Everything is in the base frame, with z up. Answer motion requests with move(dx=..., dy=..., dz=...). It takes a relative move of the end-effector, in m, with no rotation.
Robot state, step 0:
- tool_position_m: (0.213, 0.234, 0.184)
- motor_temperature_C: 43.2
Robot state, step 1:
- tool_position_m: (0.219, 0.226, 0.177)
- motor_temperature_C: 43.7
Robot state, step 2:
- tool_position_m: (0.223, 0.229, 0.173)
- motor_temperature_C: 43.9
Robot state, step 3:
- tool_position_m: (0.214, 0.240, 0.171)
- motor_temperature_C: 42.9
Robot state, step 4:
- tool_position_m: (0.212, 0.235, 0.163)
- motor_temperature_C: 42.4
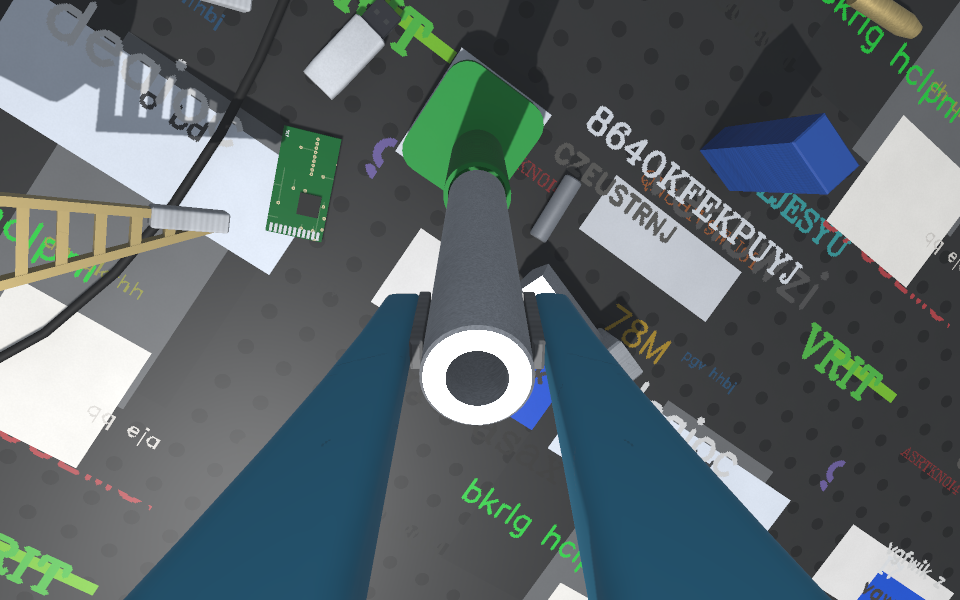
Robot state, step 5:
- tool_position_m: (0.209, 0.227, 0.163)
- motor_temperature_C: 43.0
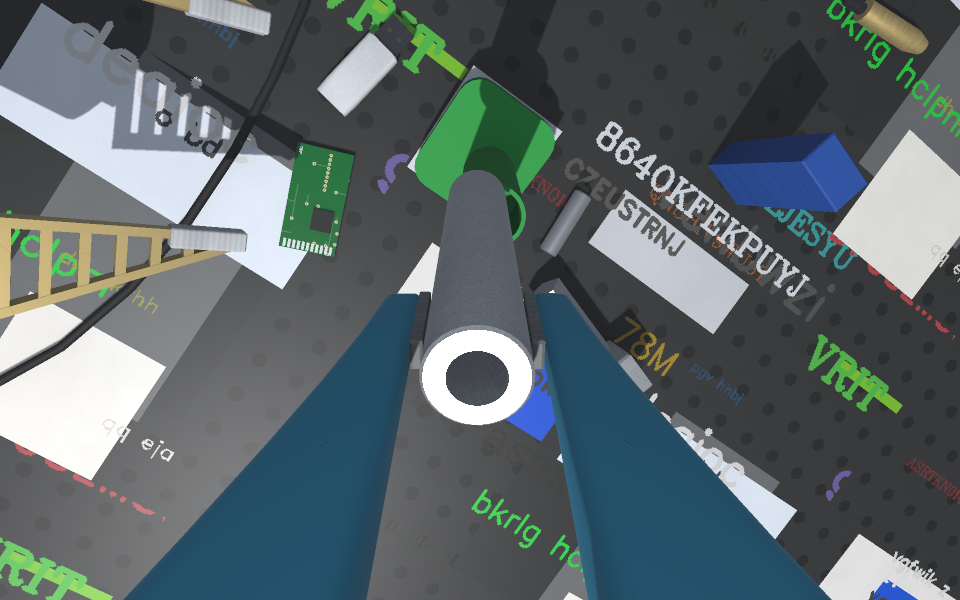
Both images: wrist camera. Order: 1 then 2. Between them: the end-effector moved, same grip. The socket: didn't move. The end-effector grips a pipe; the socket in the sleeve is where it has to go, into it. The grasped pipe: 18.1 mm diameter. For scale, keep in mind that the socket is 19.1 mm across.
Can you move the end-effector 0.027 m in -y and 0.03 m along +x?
move(dx=0.030, dy=-0.027, dz=0.000)
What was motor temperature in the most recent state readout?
43.0 C
